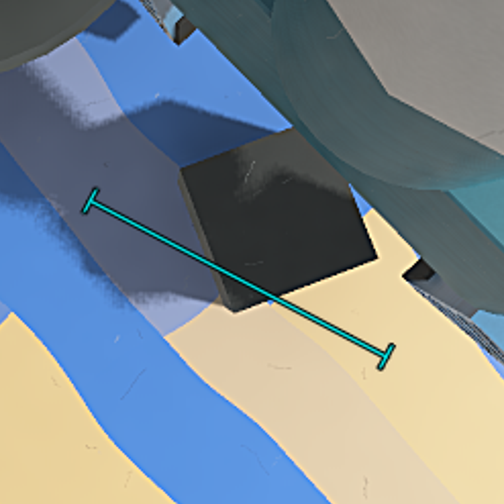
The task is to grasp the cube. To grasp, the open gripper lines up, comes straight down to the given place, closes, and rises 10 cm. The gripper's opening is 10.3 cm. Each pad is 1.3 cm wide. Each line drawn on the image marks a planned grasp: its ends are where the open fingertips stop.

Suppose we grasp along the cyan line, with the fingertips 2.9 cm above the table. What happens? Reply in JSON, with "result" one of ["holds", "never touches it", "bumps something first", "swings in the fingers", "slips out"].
{"result": "slips out"}
